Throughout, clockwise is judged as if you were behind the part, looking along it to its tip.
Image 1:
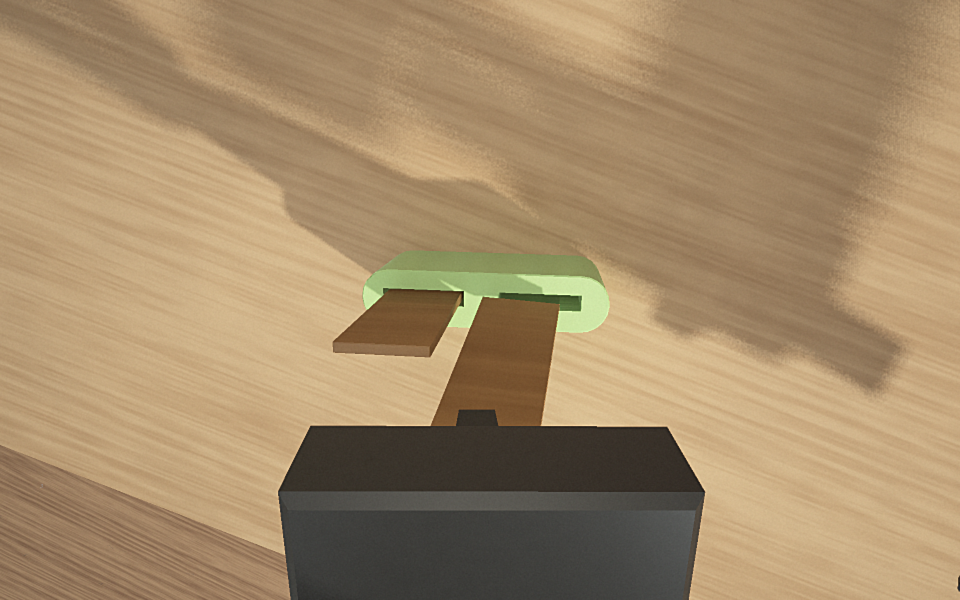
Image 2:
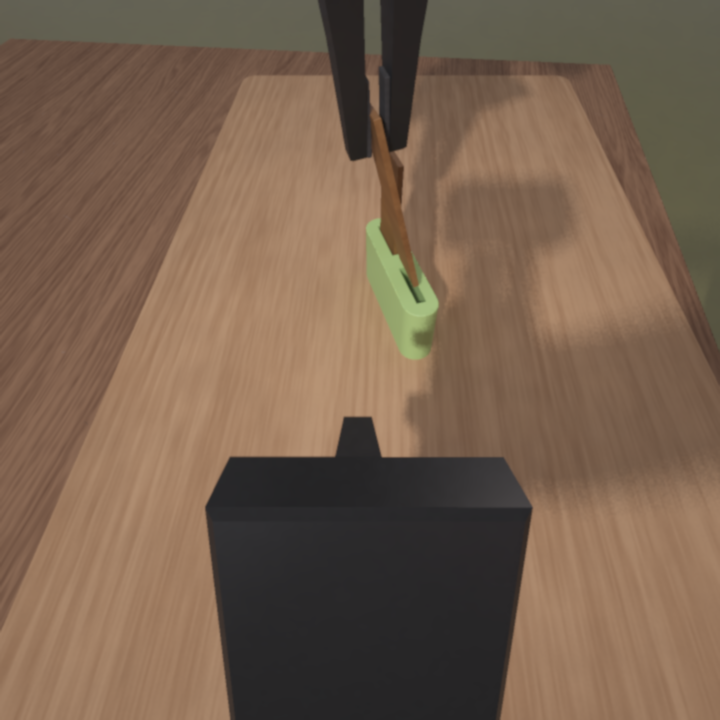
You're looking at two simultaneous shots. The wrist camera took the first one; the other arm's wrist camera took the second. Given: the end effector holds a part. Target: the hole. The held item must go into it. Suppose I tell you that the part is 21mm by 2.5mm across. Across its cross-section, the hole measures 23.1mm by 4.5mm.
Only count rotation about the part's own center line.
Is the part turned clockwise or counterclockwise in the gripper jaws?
Clockwise
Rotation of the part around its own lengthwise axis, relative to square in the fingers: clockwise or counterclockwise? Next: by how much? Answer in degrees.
Clockwise, 2 degrees
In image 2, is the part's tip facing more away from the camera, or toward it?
Away
